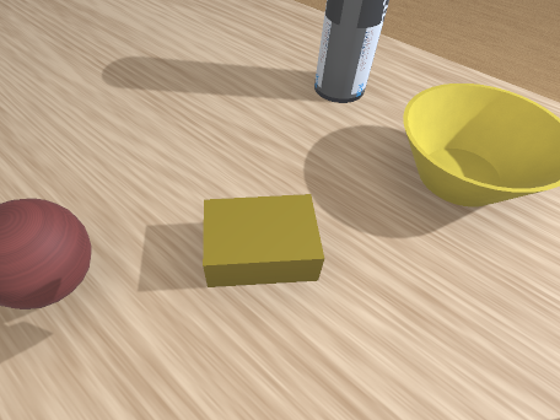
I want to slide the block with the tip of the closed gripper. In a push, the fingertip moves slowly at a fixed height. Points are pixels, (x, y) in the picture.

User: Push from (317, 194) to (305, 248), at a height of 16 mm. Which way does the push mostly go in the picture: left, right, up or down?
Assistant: down

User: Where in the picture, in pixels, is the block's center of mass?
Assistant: (260, 239)

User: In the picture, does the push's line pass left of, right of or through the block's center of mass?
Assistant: Right of it

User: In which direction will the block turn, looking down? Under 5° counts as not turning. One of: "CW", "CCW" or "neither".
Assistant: CW
